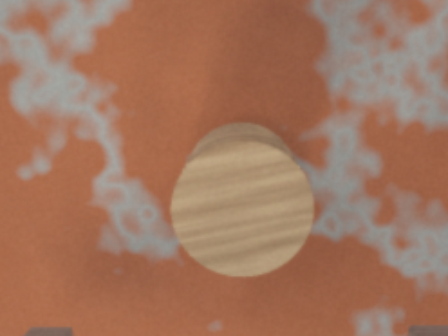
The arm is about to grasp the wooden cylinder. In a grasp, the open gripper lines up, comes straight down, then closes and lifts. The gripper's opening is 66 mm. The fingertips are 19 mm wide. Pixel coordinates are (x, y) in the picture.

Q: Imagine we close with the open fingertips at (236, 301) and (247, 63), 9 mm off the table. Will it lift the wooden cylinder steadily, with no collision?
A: Yes.
